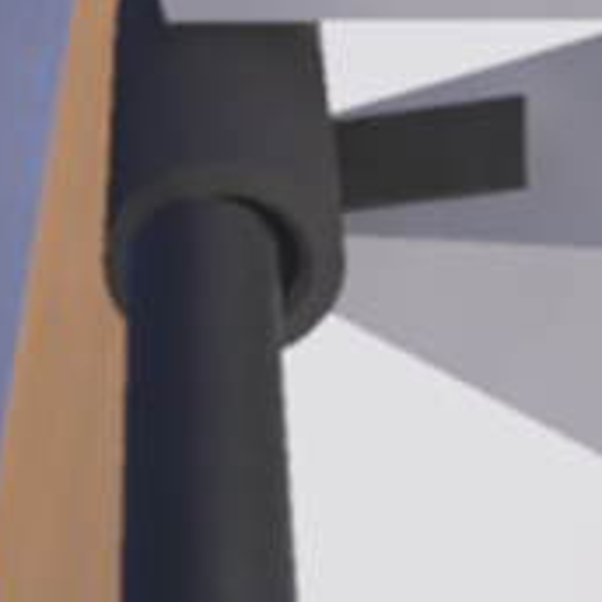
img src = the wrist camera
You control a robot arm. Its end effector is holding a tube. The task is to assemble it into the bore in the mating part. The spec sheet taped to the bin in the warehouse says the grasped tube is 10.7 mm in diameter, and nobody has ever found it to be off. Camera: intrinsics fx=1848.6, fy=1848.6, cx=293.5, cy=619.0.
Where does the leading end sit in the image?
(202, 259)
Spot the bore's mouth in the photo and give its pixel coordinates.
(224, 267)
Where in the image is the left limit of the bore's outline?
(147, 269)
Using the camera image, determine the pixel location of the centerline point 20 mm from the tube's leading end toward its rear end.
(206, 455)
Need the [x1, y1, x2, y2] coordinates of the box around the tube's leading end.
[126, 197, 277, 318]
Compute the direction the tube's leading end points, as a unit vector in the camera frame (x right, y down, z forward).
[-0.05, -0.75, 0.66]
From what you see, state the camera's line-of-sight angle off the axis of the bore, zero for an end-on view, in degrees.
36
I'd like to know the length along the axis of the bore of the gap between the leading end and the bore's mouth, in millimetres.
7
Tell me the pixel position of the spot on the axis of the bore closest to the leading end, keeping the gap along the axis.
(226, 325)
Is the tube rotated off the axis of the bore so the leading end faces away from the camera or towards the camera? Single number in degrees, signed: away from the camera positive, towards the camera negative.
-2
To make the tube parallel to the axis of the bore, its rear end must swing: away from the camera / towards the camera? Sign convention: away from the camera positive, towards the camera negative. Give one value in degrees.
-2
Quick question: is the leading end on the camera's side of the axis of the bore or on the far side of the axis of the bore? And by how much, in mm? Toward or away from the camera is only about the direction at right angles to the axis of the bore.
6 mm to the camera's side
